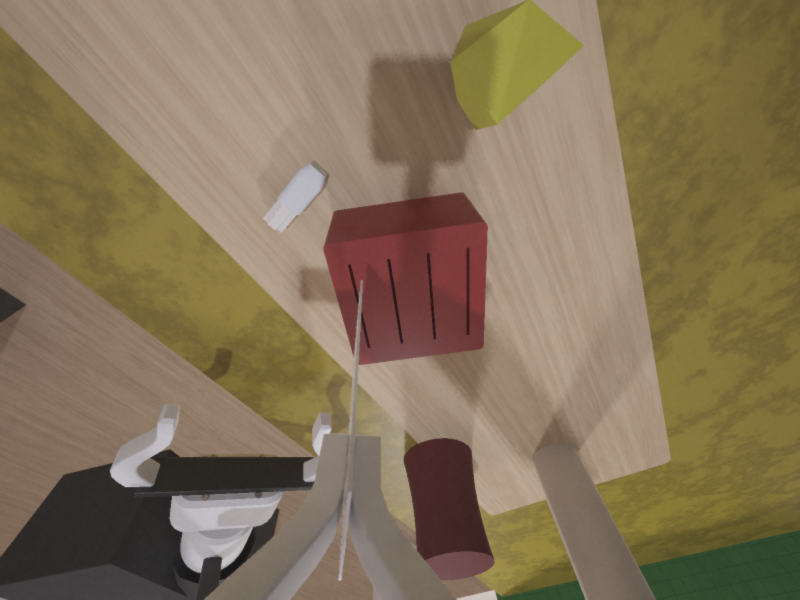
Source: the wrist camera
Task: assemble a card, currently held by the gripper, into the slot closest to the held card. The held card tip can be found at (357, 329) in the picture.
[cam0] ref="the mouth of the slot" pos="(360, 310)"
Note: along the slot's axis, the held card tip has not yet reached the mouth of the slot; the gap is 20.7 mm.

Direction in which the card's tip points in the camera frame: [-0.06, -0.58, 0.82]
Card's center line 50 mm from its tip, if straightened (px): (351, 422)
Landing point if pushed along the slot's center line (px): (359, 303)

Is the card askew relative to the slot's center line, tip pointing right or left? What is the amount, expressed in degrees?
0 degrees

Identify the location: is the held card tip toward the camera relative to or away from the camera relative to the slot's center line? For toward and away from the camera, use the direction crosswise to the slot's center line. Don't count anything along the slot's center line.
Toward

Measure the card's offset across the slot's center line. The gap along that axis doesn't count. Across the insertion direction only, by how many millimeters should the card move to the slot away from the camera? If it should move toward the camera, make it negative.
+3.8 mm
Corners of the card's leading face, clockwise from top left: (360, 282), (362, 282), (354, 368), (353, 368)

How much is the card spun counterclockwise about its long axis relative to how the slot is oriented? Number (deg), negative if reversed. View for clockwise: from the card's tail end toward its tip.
-15

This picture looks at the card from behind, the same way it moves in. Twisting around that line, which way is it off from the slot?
Clockwise.
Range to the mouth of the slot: 17.5 cm
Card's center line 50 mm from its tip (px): (351, 422)
